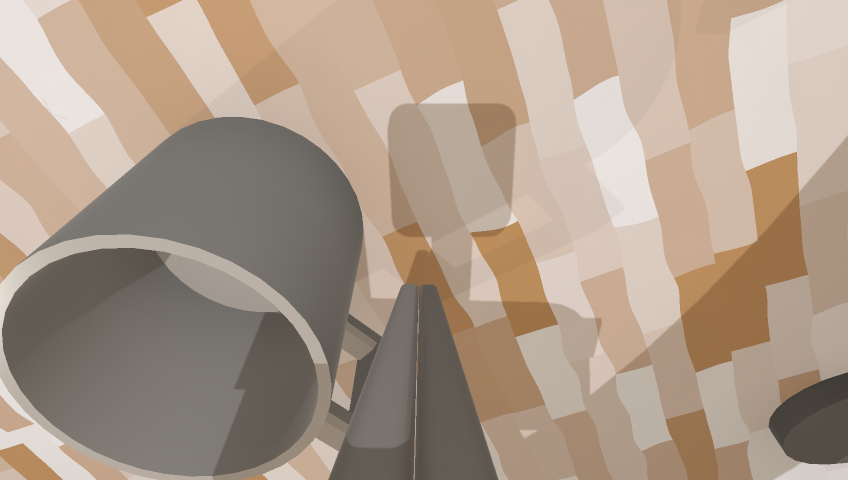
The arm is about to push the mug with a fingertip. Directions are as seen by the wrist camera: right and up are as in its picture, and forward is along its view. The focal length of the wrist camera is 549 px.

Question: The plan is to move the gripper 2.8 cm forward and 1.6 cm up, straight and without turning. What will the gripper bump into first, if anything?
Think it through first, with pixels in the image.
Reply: Path of the gripper's tip: (418, 299) to (420, 237)
Height above the table: 7.2 cm to 4.0 cm
Nothing is in the way.
Answer: Nothing
